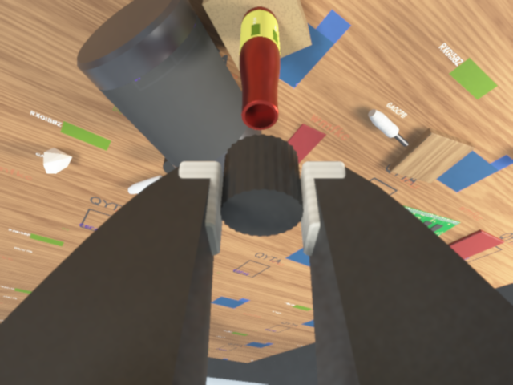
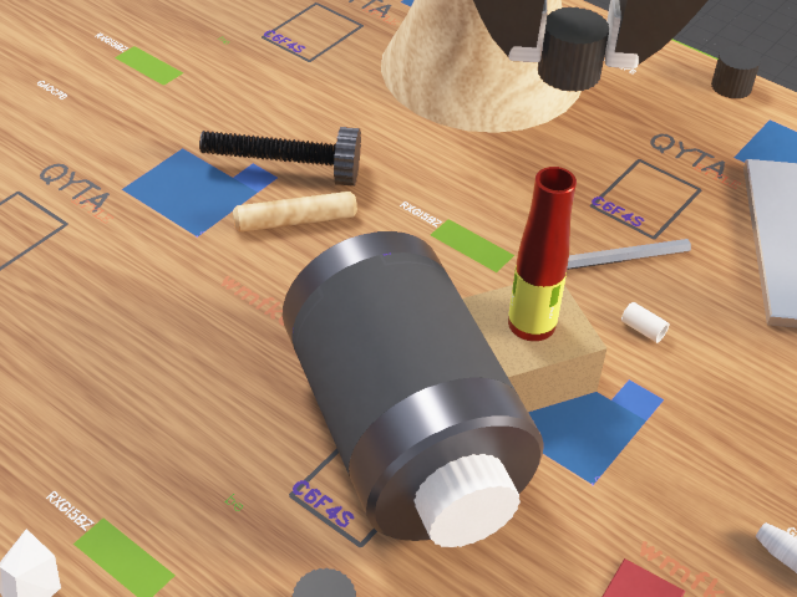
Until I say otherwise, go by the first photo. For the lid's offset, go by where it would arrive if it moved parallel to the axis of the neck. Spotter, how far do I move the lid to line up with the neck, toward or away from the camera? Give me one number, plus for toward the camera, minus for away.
-11.2 mm
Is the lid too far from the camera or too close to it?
Too close to the camera, by 11.2 mm.
